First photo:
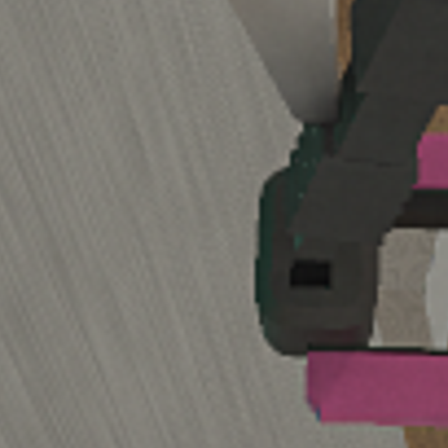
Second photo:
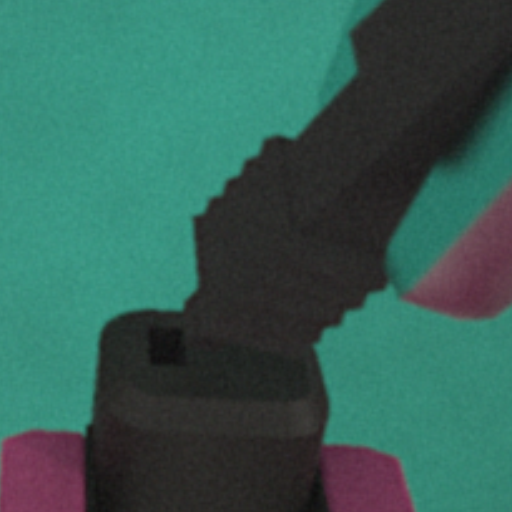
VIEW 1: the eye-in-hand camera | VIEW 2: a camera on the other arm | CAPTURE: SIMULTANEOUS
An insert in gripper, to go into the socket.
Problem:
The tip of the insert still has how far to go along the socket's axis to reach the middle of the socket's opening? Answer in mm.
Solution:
2 mm

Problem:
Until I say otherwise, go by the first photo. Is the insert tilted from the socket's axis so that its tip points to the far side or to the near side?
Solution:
Near side

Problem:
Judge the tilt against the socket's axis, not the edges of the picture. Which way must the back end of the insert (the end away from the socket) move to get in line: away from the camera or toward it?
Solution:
Toward it

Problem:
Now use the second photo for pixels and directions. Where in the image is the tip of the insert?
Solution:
[198, 328]

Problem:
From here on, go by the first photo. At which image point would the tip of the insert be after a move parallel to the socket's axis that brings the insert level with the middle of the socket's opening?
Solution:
[313, 253]

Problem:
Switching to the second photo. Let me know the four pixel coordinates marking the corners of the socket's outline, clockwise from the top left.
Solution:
[147, 326], [182, 327], [187, 365], [151, 363]

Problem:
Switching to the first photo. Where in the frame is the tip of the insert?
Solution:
[313, 247]

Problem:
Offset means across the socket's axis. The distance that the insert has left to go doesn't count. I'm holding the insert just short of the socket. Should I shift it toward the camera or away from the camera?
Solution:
I should shift it toward the camera.

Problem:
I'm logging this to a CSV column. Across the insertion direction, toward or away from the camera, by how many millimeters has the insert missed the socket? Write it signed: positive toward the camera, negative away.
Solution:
-2

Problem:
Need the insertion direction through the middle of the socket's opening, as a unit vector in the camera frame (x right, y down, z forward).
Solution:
[-0.04, 0.33, 0.94]

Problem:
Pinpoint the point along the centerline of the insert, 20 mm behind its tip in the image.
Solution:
[368, 134]

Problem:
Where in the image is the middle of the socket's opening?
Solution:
[310, 274]

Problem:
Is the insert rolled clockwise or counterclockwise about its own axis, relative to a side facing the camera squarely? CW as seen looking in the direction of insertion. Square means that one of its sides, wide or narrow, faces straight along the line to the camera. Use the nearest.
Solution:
Counterclockwise

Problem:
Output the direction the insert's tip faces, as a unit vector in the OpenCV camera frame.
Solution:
[-0.32, 0.62, 0.72]

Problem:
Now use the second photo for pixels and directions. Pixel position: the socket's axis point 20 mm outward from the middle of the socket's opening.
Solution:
[192, 155]

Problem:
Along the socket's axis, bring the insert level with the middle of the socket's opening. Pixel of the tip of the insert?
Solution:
[195, 348]

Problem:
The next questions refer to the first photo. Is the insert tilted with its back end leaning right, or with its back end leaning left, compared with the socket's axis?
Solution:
Right

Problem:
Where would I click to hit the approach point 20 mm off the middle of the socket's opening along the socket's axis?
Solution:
[307, 222]

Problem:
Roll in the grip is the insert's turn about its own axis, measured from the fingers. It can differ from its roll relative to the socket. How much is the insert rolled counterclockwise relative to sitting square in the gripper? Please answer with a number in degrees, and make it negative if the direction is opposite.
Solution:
+6

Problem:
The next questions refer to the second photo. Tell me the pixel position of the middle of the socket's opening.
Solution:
[167, 345]

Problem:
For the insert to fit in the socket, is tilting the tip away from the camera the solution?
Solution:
No

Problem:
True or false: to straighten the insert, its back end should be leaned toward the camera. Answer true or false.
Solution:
false
